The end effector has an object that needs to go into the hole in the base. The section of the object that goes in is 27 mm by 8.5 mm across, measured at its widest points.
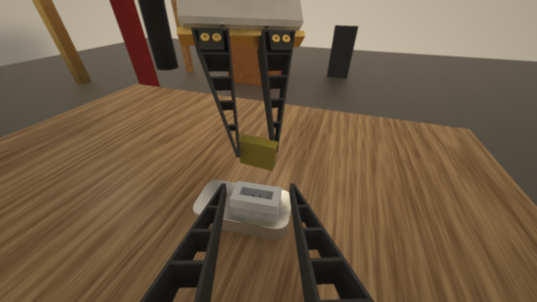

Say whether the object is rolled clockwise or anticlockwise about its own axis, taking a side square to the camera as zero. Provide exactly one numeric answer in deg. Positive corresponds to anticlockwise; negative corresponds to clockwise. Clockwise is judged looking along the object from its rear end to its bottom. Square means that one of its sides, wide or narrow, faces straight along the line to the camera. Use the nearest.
-18
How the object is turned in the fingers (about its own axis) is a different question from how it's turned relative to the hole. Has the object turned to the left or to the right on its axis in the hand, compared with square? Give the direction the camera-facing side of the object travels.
Left
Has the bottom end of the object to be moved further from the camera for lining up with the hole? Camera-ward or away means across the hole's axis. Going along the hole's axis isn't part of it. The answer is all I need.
No
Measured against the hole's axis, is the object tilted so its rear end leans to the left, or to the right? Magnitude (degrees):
3 degrees right
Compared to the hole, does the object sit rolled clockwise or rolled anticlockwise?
Clockwise
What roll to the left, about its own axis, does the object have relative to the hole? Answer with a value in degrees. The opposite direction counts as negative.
+5
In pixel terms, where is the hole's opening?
(256, 193)
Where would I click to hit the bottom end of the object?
(257, 163)
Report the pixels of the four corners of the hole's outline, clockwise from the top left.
(242, 186), (273, 191), (271, 199), (239, 194)
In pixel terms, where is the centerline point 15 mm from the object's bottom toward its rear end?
(258, 148)
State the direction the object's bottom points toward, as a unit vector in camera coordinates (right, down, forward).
[-0.06, 0.78, 0.62]
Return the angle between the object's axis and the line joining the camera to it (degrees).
48
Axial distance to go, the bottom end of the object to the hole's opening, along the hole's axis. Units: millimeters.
25 mm
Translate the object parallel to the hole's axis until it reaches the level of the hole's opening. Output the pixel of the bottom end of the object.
(258, 185)
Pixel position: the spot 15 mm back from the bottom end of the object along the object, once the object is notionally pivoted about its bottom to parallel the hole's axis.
(257, 148)
